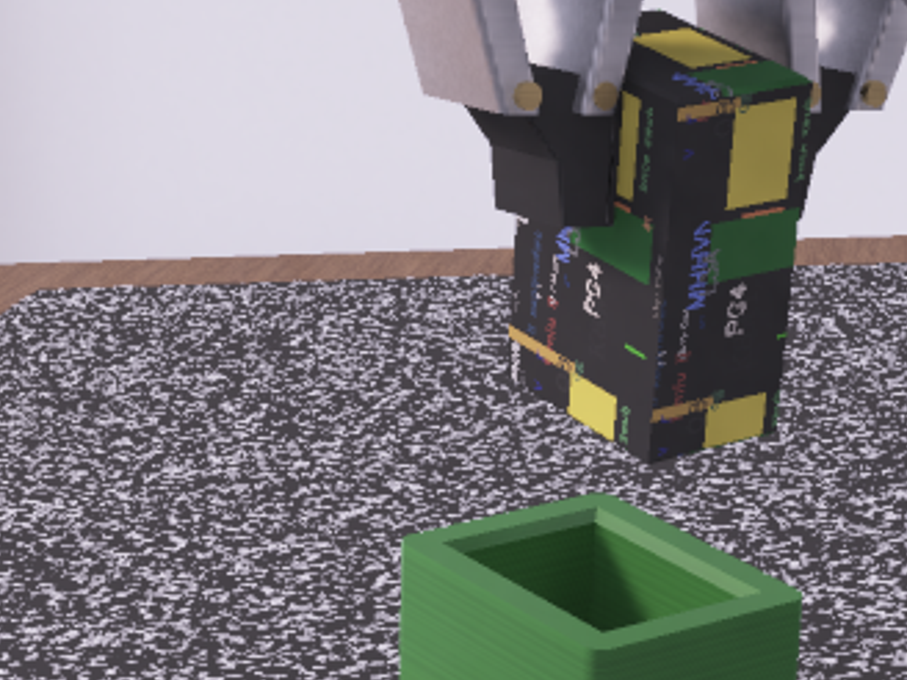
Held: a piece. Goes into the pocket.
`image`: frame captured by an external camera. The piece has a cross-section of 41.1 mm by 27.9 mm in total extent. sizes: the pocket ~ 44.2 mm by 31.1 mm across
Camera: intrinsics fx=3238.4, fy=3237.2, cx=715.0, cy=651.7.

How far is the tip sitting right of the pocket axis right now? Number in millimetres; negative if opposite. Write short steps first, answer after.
Tip at (639, 407), pocket at (600, 566)
Gap along the axis ≈ 31.0 mm
Pushed straight in, it lands at (631, 571)
Its miss has a component of 31.6 px right
Scale that way ≈ 5.62 px/mm
Offset = 31.6 / 5.62 = 5.6 mm
So: 5.6

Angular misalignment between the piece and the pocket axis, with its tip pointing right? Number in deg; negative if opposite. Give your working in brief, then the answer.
Tip at (639, 407)
50 mm back along its center line: (662, 133)
If it were straight, that would be at (653, 125)
The difference has a component of 9.2 px right
At about 5.97 px/mm, that's 9.2 / 5.97 = 1.5 mm
Its tail end leans asin(1.5 / 50) = 2° that way, so its tip points left
So: -2

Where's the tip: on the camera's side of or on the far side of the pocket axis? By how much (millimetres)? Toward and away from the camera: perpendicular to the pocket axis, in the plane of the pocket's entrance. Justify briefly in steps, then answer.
Tip at (639, 407), pocket at (600, 566)
Gap along the axis ≈ 31.0 mm
Pushed straight in, it lands at (631, 571)
Its miss has a component of 3.6 px towards the camera
Scale that way ≈ 2.11 px/mm
Offset = 3.6 / 2.11 = 1.7 mm
So: 1.7 mm to the camera's side

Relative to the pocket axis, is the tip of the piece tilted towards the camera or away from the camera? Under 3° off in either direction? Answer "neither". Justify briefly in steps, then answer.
If it were straight, the piece would be seen about 71° from end-on
It's seen about 66° from end-on
Its tail end leans 71 - 66 = 5° towards the camera, so its tip points away from the camera
So: away

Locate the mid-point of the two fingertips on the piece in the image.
(651, 213)

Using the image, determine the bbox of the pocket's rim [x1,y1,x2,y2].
[457, 512, 745, 626]

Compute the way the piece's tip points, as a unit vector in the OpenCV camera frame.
[-0.09, 0.88, 0.46]
